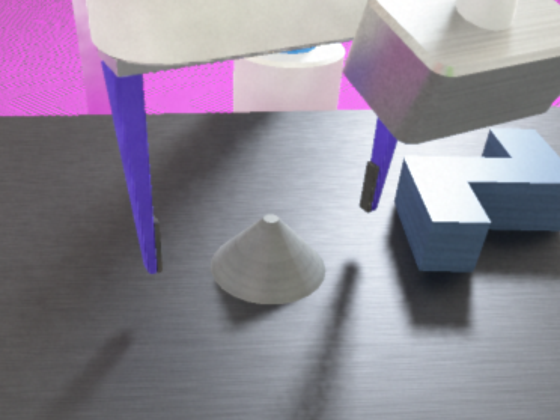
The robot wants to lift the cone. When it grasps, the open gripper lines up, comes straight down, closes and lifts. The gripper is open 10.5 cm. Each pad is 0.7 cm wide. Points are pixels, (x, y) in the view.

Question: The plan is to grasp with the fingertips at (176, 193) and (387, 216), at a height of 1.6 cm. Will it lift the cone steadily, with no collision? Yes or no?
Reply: No
